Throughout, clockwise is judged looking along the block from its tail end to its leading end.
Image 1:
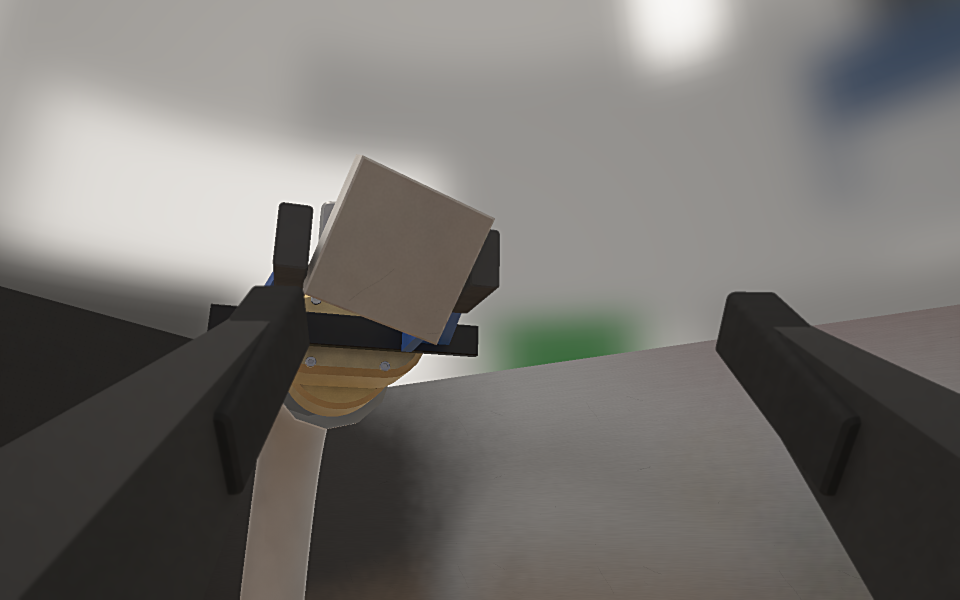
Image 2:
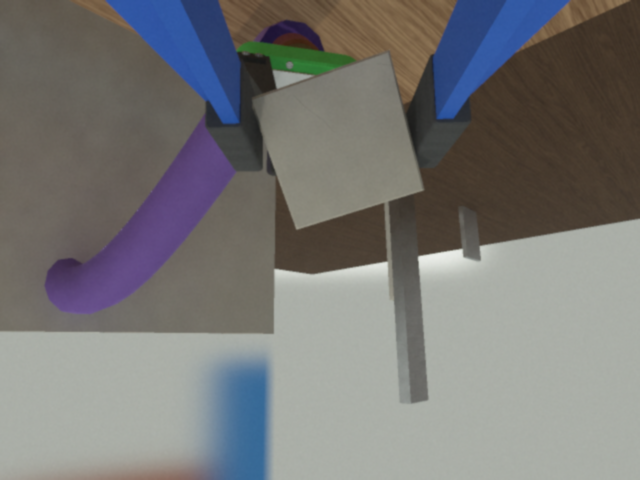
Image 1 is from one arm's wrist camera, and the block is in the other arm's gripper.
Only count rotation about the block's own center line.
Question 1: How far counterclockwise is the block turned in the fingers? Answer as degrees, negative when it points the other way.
+16.8
